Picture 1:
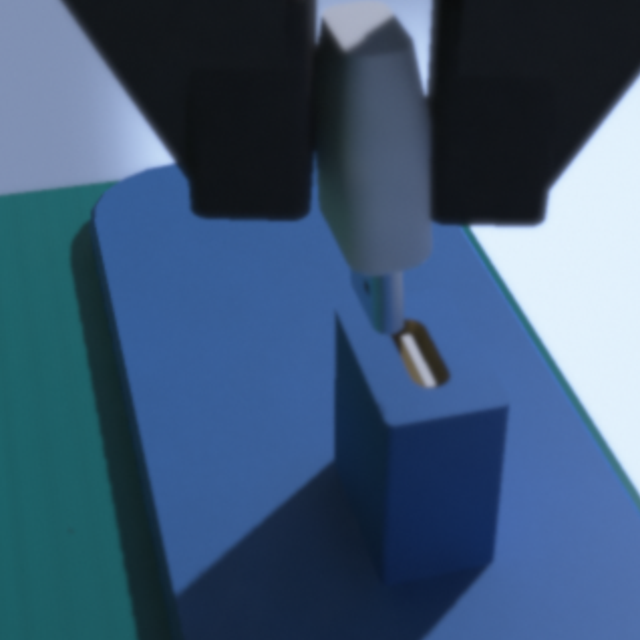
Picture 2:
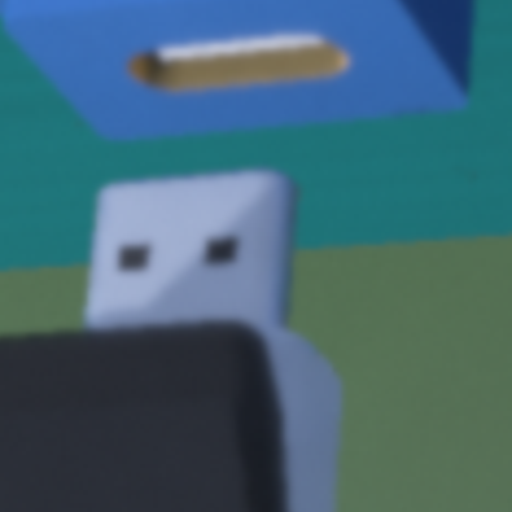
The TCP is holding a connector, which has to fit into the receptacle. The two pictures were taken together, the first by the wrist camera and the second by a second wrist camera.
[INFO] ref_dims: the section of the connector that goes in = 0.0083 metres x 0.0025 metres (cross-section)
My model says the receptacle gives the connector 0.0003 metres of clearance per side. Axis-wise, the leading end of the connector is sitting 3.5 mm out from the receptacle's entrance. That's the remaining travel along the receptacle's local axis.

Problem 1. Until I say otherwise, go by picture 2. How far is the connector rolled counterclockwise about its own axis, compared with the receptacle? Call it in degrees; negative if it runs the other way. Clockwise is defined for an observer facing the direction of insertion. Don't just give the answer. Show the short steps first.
Across its tip, its midline runs from (104, 195) to (296, 177)
Matched to the receptacle, that would run from (103, 194) to (296, 178)
So it's rolled about 1° counterclockwise
Answer: 1
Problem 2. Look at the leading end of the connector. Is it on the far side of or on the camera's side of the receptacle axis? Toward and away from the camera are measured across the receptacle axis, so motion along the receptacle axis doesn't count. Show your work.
Picture 2: tip at (198, 186), receptacle at (235, 64)
Picture 1: tip at (376, 305), receptacle at (418, 352)
Let g be the gap along the axis, d the offset away from picture 2's camera, and s the offset to the right in picture 2
s ≈ -0.8 mm
In picture 2 it looks 4.8 mm out along the axis: 0.88 g + 0.48 d = 4.8
In picture 1 it looks -3.5 mm across the axis (right is positive): -0.99 d - 0.12 s = -3.5
Solving: g = 3.5 mm, d = 3.6 mm
Answer: far side
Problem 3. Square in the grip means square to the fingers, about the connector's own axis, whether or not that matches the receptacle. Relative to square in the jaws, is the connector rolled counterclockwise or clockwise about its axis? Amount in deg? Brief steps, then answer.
Across its tip, its midline runs from (104, 195) to (296, 177)
Square in the fingers, that would run from (95, 181) to (304, 191)
So it's rolled about 18° counterclockwise
Answer: counterclockwise, 18°
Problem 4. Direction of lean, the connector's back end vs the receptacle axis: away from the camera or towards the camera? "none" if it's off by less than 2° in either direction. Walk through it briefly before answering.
Tip at (198, 186)
10 mm back along its center line: (174, 437)
If it were straight, that would be at (167, 431)
The difference has a component of 5.0 px away from the camera
At about 10.23 px/mm, that's 5.0 / 10.23 = 0.5 mm
Its back end leans asin(0.5 / 10) = 3° that way, so its tip points towards the camera
Answer: away
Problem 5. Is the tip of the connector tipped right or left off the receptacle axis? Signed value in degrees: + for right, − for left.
-2
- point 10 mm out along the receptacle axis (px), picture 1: (424, 248)
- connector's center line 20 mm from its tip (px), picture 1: (368, 83)
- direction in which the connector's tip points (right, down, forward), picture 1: [0.02, 0.84, 0.54]
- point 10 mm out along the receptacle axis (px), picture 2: (205, 305)
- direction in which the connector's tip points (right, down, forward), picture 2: [0.12, -0.83, 0.54]
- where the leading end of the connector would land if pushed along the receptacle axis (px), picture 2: (209, 105)
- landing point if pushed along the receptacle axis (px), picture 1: (375, 340)
